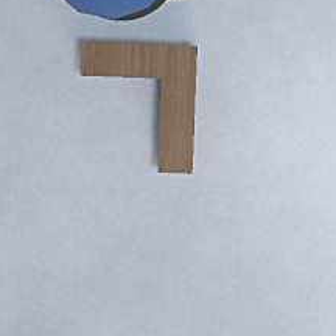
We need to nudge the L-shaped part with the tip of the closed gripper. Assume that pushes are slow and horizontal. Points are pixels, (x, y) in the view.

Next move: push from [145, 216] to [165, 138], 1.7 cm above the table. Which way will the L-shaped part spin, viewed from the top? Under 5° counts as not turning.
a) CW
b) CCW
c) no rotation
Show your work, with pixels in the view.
In the view, it goes mostly up.
The center of mass is at [156, 89].
The push's line passes right of the center of mass.
Pushing up, right of the center of mass, turns it counterclockwise.
Answer: b
